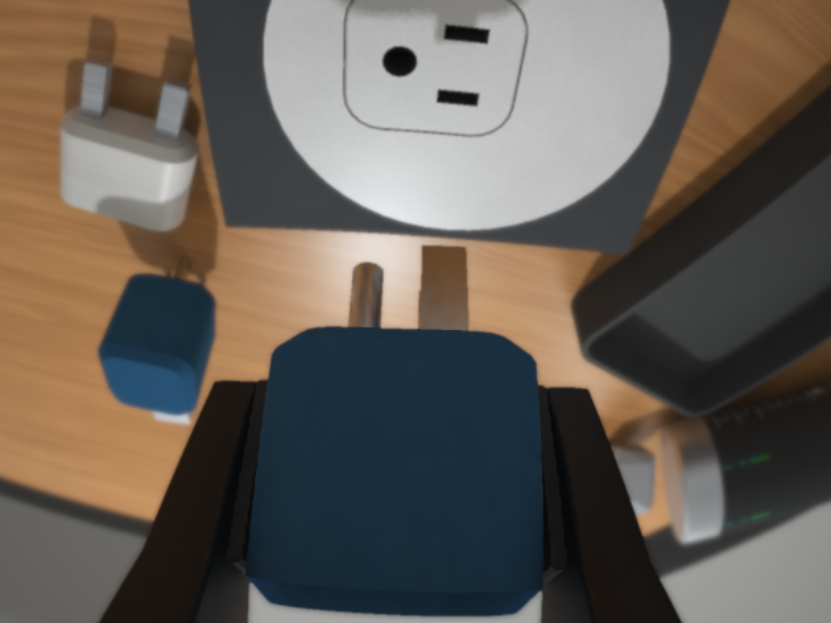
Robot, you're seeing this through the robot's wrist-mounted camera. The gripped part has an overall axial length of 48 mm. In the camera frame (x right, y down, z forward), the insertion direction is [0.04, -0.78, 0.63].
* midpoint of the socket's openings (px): (433, 64)
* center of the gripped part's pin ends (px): (407, 269)
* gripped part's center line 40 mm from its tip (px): (396, 543)
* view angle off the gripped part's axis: 58 deg
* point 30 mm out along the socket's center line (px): (442, 153)
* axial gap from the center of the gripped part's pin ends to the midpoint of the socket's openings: 31.7 mm
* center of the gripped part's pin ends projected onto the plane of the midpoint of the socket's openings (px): (407, 155)
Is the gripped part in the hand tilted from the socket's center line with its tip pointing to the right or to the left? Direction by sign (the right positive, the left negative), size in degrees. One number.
2
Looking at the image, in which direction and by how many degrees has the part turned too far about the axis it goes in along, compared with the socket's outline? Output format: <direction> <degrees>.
counterclockwise 4
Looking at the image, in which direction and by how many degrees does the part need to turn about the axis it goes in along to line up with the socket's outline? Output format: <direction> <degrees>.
clockwise 4
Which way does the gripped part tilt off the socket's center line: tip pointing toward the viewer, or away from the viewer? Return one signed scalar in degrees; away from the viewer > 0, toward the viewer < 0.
-13
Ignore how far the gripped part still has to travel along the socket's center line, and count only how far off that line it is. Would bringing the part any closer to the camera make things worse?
No
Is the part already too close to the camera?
No
